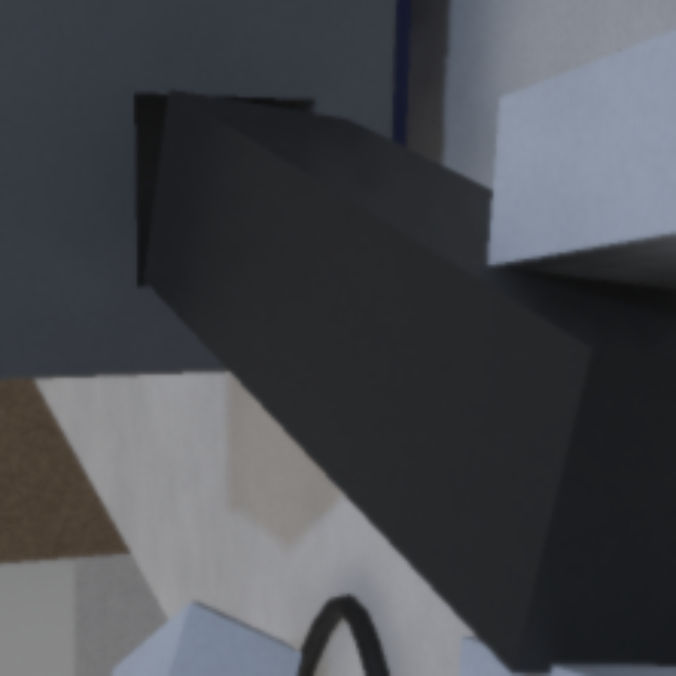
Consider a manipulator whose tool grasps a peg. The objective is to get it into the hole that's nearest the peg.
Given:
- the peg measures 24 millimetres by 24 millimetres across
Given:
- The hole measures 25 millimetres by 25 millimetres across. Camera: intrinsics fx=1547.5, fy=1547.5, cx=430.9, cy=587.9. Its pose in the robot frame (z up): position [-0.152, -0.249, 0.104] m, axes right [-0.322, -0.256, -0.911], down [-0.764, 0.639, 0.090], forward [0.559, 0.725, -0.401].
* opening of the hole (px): [227, 193]
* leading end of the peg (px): [246, 198]
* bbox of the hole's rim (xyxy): [134, 92, 315, 287]
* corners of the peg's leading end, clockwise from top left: [169, 89], [348, 118], [316, 298], [143, 279]
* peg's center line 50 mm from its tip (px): [387, 301]
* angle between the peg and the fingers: 18°
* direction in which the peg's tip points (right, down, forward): [-0.39, -0.42, 0.82]
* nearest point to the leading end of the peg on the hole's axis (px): [250, 199]
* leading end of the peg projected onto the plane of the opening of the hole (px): [223, 192]

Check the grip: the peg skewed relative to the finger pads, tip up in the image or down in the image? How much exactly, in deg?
up, 18°

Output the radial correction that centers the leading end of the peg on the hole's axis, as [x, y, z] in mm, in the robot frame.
[0.0, 0.0, -0.5]

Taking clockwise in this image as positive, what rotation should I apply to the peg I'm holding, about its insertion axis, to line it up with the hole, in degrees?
-7°

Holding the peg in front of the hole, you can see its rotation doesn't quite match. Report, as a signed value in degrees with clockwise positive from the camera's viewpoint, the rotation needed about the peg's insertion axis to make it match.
-7 degrees

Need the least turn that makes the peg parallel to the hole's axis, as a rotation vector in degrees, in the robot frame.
[0, -1, 7]

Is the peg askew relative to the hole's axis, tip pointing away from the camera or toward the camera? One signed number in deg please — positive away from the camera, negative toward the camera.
-1

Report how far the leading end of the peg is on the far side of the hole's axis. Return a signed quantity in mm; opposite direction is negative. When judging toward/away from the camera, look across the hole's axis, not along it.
-1

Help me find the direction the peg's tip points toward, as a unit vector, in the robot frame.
[0.90, 0.43, -0.01]

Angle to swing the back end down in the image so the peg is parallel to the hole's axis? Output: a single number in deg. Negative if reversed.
-7
